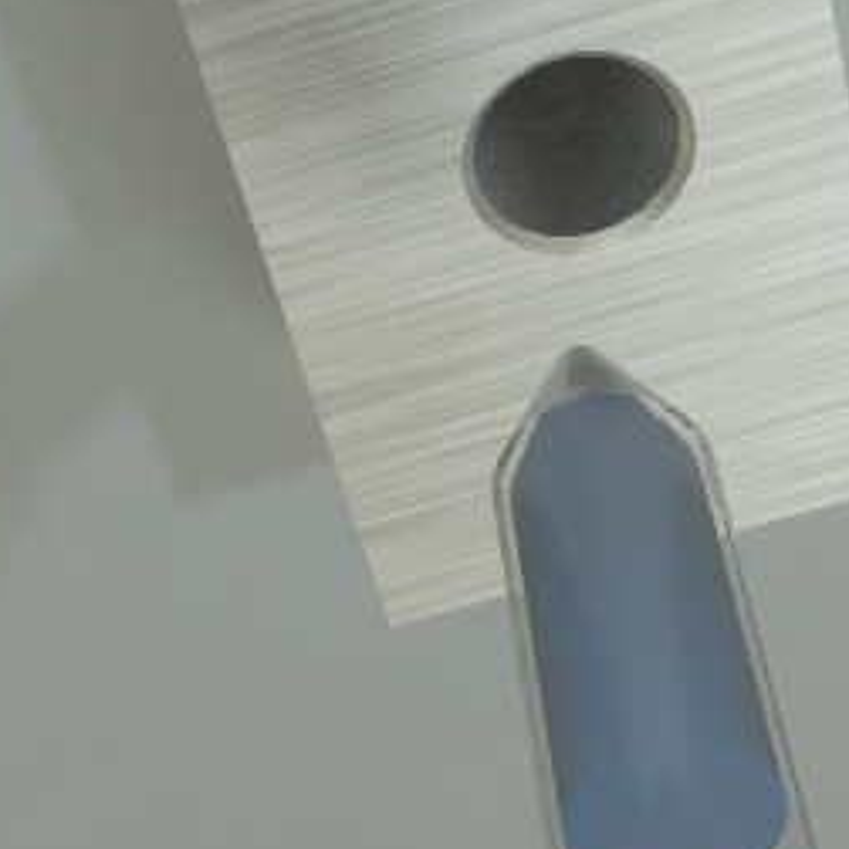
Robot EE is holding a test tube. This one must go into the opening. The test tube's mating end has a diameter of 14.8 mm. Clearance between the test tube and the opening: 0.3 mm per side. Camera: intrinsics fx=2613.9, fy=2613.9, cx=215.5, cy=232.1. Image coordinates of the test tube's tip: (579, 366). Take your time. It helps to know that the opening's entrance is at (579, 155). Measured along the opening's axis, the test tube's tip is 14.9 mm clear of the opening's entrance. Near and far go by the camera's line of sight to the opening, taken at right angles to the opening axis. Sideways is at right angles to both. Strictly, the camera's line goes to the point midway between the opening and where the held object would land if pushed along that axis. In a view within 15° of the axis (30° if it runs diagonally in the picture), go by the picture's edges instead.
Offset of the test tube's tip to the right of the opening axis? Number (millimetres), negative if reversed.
-5.1
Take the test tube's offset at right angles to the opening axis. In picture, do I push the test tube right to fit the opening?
Yes
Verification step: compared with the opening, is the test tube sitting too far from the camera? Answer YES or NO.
YES
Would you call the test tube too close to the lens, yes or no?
No
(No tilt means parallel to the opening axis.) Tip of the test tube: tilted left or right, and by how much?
Right by 4°
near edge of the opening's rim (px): (548, 70)
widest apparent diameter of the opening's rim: 213 px
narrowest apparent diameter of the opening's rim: 176 px
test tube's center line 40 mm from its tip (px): (665, 778)
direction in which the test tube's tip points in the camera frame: [-0.01, -0.54, 0.84]
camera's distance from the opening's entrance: 19.2 cm
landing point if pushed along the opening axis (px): (540, 250)
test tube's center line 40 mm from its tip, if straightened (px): (719, 773)
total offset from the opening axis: 8.5 mm
